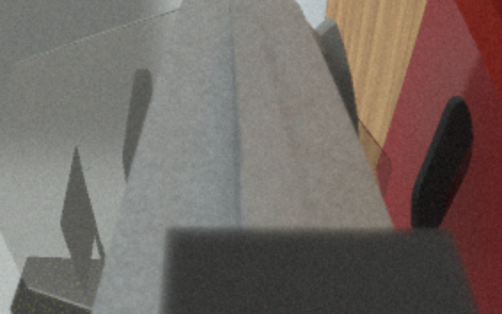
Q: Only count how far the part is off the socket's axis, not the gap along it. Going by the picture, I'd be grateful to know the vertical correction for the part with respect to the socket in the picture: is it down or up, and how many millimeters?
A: Up, 1.4 mm
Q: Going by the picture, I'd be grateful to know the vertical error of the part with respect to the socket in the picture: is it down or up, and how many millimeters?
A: Down, 1.4 mm
